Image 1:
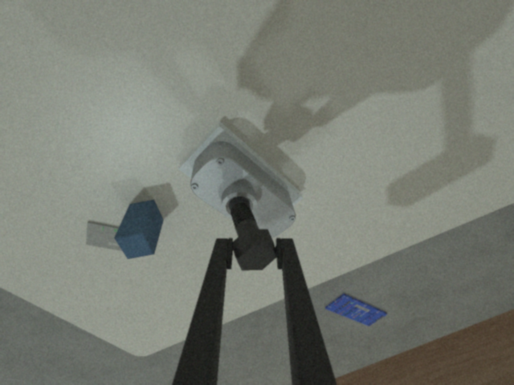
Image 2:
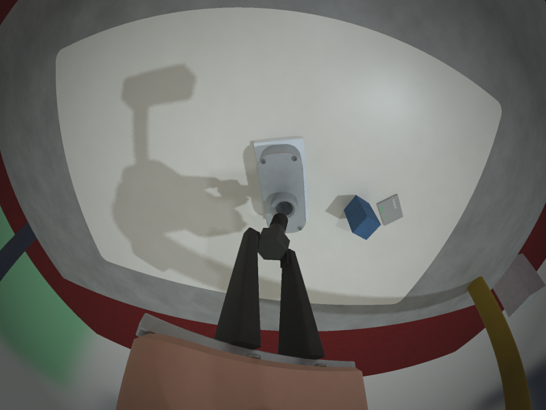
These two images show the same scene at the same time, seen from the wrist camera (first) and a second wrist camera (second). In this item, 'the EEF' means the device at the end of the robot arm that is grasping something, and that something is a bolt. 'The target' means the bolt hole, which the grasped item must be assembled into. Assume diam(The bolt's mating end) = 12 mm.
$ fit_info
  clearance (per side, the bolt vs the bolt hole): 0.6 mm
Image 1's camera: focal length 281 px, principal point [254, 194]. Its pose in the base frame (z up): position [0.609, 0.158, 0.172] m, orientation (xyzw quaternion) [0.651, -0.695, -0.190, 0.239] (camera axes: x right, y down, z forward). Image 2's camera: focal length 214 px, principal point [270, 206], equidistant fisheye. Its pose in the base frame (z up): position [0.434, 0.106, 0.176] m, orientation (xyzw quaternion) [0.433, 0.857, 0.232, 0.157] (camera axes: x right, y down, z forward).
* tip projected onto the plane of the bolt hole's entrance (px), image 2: [280, 213]
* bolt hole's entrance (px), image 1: [239, 206]
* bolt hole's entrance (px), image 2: [284, 210]
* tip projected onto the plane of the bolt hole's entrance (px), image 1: [239, 201]
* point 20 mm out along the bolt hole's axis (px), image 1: [241, 229]
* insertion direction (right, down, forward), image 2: [0.07, -0.53, 0.84]
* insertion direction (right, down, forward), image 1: [-0.09, -0.58, 0.81]

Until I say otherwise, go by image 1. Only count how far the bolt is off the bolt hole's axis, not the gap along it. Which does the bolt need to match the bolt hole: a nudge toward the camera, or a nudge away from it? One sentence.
It needs a nudge away from the camera.
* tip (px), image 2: [280, 219]
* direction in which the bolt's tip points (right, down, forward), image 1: [-0.26, -0.56, 0.79]
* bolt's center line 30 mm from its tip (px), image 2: [272, 242]
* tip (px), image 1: [240, 209]

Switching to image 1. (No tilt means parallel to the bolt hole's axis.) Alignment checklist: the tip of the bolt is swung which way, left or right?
left

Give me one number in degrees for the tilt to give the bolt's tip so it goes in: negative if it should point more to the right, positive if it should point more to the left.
-10°
